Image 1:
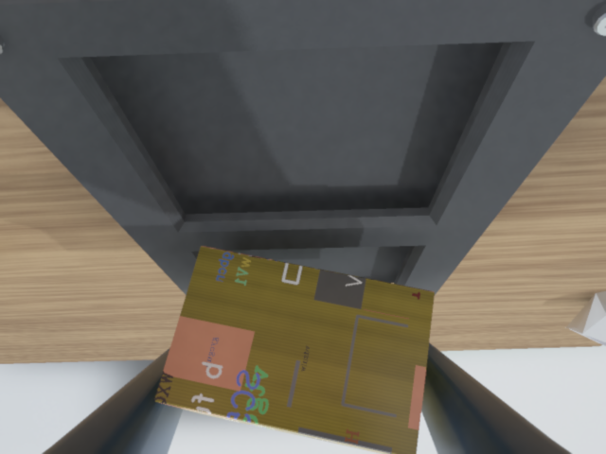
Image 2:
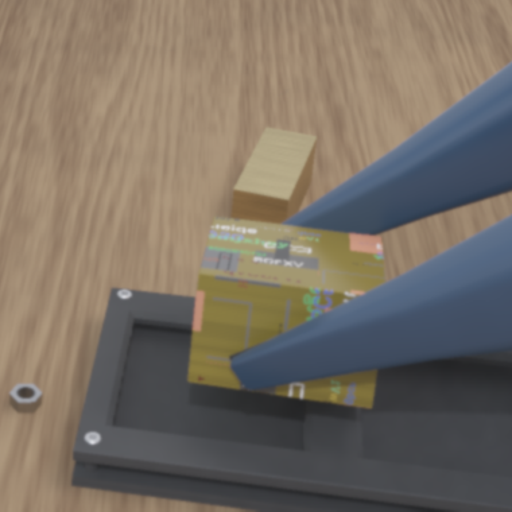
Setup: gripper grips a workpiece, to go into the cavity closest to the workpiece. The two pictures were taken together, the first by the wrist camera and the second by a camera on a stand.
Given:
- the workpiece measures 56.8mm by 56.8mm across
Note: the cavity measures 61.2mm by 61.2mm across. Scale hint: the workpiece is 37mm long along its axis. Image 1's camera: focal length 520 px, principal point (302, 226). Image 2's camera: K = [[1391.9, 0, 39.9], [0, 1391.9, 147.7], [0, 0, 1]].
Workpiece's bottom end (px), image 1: (313, 298)
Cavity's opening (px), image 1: (310, 281)
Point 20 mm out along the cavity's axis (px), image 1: (311, 341)
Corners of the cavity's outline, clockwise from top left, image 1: (199, 253), (417, 248), (390, 301), (233, 305)
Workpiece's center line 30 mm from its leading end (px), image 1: (291, 405)
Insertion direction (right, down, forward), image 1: [-0.01, -0.92, 0.38]
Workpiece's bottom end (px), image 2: (282, 358)
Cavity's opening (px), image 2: (214, 375)
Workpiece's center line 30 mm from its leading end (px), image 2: (292, 273)
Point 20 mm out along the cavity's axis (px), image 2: (218, 327)
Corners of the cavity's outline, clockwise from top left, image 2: (134, 313), (306, 333), (304, 446), (112, 422)
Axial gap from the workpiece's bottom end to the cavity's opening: 11.3 mm
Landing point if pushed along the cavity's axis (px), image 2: (278, 385)
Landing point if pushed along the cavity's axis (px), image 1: (312, 261)

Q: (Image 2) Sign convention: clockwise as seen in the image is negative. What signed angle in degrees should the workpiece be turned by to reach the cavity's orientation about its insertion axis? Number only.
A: 2

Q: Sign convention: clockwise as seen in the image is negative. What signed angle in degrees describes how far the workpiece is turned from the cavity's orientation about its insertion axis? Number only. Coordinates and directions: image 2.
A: -2

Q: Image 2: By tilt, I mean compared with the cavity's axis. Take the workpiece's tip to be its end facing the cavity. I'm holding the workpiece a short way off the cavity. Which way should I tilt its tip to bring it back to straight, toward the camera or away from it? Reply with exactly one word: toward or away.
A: away

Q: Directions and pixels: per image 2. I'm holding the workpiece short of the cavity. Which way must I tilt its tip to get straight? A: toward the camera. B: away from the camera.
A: B

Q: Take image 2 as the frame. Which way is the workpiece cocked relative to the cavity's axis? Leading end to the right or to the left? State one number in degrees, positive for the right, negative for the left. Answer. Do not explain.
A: 0

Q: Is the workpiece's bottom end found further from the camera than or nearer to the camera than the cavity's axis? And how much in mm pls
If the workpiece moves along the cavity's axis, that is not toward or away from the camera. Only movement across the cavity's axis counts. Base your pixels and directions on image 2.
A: Nearer, 0.7 mm

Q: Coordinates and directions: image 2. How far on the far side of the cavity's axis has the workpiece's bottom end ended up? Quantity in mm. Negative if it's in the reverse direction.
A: -0.7

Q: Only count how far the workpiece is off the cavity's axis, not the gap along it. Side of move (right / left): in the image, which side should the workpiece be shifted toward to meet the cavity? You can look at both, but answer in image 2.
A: Left

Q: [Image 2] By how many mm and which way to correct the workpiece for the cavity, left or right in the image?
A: 21.6 mm left

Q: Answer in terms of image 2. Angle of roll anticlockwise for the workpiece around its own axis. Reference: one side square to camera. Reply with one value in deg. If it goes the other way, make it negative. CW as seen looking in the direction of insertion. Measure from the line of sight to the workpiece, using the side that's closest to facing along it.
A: 1

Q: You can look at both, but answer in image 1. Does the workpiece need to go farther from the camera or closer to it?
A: Farther from the camera, by 21.6 mm.

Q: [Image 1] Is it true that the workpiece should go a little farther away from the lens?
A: Yes
